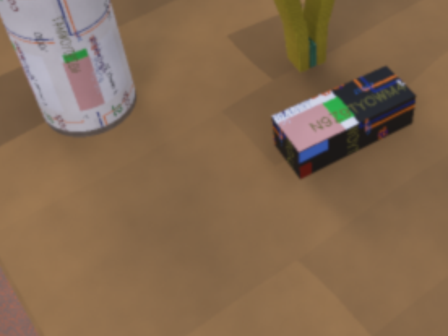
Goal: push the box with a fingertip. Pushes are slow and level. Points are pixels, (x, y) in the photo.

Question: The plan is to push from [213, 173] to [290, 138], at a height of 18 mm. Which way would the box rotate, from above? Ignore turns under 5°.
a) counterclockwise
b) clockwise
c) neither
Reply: c
